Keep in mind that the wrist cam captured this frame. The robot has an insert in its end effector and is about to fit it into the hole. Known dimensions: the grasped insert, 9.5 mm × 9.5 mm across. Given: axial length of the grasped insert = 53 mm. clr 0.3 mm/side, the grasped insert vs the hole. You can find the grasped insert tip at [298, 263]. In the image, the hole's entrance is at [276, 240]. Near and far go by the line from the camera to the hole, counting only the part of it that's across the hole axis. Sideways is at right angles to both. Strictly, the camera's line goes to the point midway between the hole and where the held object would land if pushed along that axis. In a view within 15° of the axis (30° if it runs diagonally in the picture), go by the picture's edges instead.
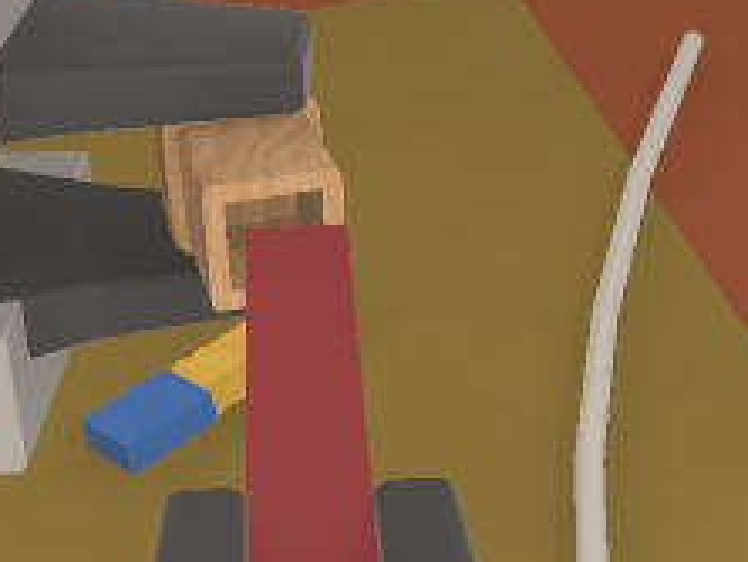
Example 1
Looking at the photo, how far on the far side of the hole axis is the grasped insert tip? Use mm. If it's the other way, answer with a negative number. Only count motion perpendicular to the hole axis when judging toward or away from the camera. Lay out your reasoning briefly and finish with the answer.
Tip at [298, 263], hole at [276, 240]
Gap along the axis ≈ 11.7 mm
Pushed straight in, it lands at [272, 210]
Its miss has a component of 29.3 px to the near side
Scale that way ≈ 8.63 px/mm
Offset = 29.3 / 8.63 = 3.4 mm
Final answer: -3.4

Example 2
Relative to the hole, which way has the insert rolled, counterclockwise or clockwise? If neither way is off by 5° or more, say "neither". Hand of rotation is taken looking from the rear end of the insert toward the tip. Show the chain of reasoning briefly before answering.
Across its tip, its midline runs from [253, 266] to [342, 261]
Matched to the hole, that would run from [253, 266] to [342, 261]
So it's rolled about 0°
Final answer: neither

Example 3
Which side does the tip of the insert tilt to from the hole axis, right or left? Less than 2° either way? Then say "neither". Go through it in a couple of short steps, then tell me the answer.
Tip at [298, 263]
30 mm back along its center line: [309, 491]
If it were straight, that would be at [382, 440]
The difference has a component of 88.8 px left
At about 12.67 px/mm, that's 88.8 / 12.67 = 7.0 mm
Its rear end leans asin(7.0 / 30) = 13° that way, so its tip points right
Final answer: right

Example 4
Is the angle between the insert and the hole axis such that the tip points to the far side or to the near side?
near side

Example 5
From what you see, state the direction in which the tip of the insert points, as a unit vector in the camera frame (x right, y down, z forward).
[-0.05, -0.58, 0.81]

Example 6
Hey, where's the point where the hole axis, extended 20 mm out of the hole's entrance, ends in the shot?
[322, 339]

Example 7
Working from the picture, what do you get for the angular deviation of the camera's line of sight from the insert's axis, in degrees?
37
